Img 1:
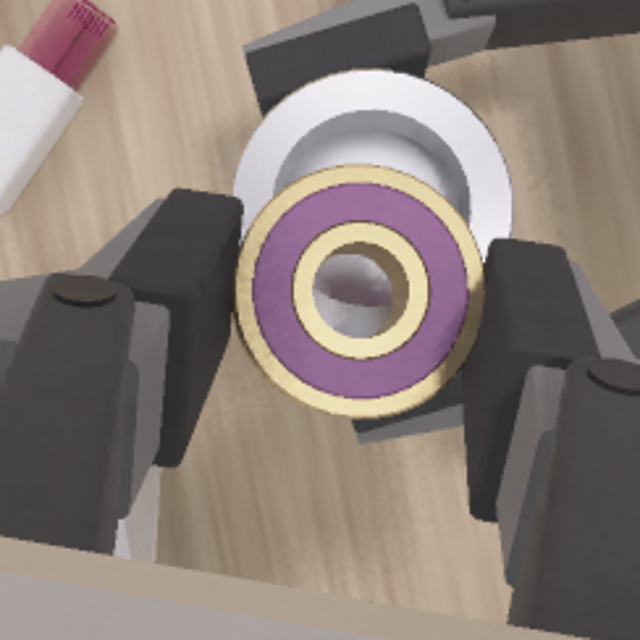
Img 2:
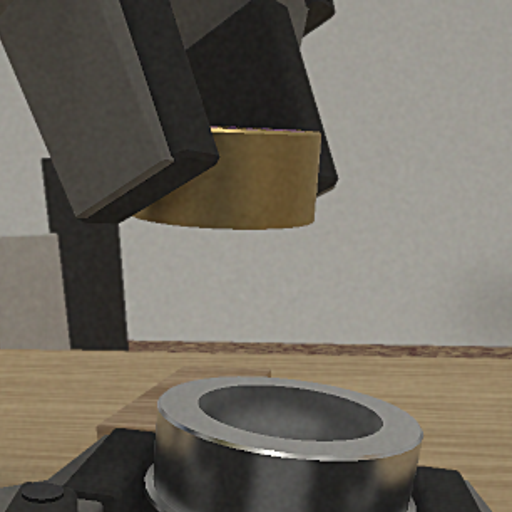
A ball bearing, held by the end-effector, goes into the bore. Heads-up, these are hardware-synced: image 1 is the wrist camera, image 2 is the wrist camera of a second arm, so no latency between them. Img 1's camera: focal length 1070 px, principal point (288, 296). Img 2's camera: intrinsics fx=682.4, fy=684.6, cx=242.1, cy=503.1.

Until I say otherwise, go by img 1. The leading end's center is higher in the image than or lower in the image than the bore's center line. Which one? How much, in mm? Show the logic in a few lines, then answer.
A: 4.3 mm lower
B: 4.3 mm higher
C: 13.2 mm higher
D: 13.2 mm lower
Leading end at (348, 297), bore at (370, 207)
Gap along the axis ≈ 22.5 mm
Pushed straight in, it lands at (346, 314)
Its miss has a component of 107.3 px toward the bottom of the picture
Scale that way ≈ 8.12 px/mm
Offset = 107.3 / 8.12 = 13.2 mm
Final answer: D
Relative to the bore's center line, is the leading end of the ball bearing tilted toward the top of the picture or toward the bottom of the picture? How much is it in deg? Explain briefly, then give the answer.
Leading end at (348, 297)
10 mm back along its center line: (361, 290)
If it were straight, that would be at (349, 288)
The difference has a component of 2.0 px toward the bottom of the picture
At about 10.86 px/mm, that's 2.0 / 10.86 = 0.2 mm
Its rear end leans asin(0.2 / 10) = 1° that way, so its leading end points toward the top of the picture
Final answer: 1 deg up
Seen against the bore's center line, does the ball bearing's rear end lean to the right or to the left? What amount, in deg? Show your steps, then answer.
Leading end at (348, 297)
10 mm back along its center line: (361, 290)
If it were straight, that would be at (349, 288)
The difference has a component of 11.5 px to the right
At about 10.93 px/mm, that's 11.5 / 10.93 = 1.1 mm
Its rear end leans asin(1.1 / 10) = 6° that way, so its leading end points to the left
Final answer: 6 deg right
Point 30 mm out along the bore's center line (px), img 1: (380, 151)
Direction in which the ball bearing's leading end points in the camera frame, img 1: [-0.06, 0.07, 1.00]
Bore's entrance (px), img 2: (290, 409)
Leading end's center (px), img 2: (222, 216)
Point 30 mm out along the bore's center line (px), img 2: (323, 157)
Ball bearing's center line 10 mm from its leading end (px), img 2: (224, 127)
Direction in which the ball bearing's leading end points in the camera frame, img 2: [-0.04, 0.87, 0.49]
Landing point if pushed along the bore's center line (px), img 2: (209, 387)
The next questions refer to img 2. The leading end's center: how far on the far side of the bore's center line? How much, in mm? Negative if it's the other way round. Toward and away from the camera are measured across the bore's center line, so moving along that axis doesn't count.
7.3
